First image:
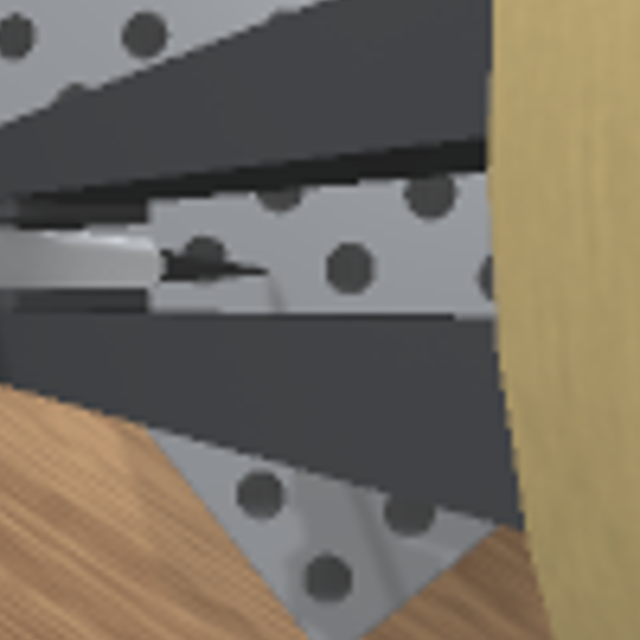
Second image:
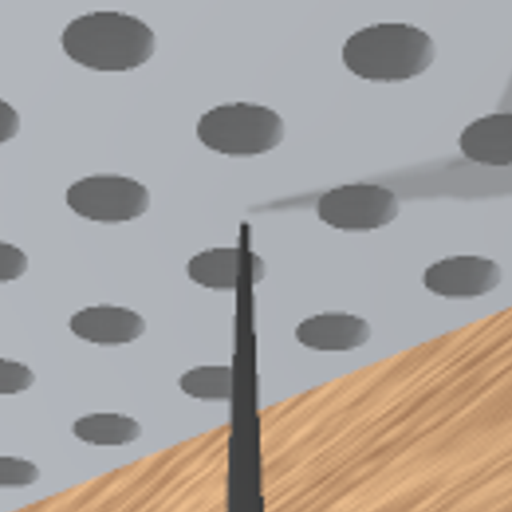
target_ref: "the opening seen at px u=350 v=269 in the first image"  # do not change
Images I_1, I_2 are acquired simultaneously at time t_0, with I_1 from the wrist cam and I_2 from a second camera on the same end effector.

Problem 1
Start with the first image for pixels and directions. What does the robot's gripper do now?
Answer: Shift the grasped pipette 1.3 mm up in the image and 14.7 mm towards the camera. Then slide it straight in.

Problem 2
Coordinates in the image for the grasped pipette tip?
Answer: [264, 271]

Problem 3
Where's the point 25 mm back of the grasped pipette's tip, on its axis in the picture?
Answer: [215, 269]

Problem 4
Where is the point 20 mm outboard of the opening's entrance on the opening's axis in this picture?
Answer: [317, 266]

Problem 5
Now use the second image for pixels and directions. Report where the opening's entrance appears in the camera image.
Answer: [241, 129]

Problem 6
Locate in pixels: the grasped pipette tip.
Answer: [244, 225]

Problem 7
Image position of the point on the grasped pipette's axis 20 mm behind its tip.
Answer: [244, 390]

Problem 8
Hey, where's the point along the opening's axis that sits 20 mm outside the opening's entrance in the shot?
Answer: [240, 299]

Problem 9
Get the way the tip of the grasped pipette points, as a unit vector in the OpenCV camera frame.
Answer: [0.00, -0.83, 0.56]

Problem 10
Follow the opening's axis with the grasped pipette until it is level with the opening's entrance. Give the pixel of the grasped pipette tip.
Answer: [244, 210]

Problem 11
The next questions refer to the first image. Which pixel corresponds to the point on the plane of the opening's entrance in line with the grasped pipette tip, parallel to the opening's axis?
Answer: [268, 271]

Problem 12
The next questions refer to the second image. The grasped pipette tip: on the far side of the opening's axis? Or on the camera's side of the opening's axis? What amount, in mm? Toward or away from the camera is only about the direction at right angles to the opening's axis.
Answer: 14.8 mm to the far side

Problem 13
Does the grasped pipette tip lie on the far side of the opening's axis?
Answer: Yes
